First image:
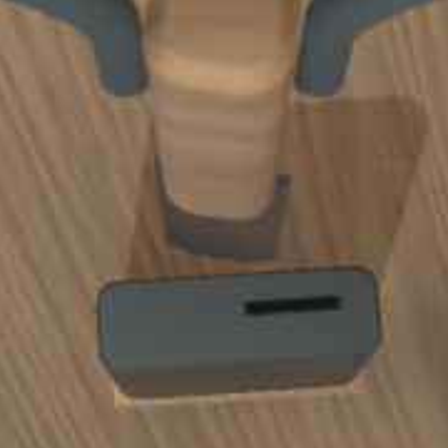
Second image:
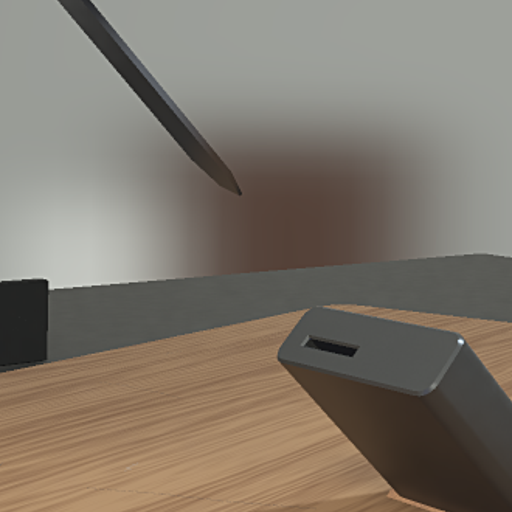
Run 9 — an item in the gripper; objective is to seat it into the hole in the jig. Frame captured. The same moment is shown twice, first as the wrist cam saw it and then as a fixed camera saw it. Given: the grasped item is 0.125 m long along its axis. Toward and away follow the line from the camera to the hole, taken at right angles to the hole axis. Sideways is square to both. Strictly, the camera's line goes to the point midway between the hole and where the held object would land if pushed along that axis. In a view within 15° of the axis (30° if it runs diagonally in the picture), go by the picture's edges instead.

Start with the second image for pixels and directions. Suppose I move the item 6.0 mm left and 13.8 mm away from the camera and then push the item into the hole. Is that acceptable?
Not yet. Twist the item 13° counterclockwise, as seen from its tail end. Then make that move, and slide it straight in.

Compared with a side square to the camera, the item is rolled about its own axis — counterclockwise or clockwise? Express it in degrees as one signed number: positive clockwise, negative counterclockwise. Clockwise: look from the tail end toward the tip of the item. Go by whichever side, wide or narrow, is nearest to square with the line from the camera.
-12

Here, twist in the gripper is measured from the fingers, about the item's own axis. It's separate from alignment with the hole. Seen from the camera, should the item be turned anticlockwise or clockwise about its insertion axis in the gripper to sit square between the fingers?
Anticlockwise

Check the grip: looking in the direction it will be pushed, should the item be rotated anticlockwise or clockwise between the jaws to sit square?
It should be rotated anticlockwise between the jaws.
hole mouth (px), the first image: (293, 304)
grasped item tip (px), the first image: (221, 256)
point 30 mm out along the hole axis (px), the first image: (300, 280)
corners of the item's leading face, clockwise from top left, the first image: (194, 250), (250, 259), (249, 263), (193, 254)
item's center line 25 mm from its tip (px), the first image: (221, 228)
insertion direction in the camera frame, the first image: [0.01, 0.28, 0.96]
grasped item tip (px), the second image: (231, 190)
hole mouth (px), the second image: (329, 346)
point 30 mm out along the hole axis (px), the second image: (265, 270)
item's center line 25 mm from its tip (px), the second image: (165, 110)
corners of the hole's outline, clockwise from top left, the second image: (308, 336), (357, 347), (351, 355), (302, 344)
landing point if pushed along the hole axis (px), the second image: (368, 355)
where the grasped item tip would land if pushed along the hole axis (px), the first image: (221, 308)

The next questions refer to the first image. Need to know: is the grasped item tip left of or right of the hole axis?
left

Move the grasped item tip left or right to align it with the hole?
right
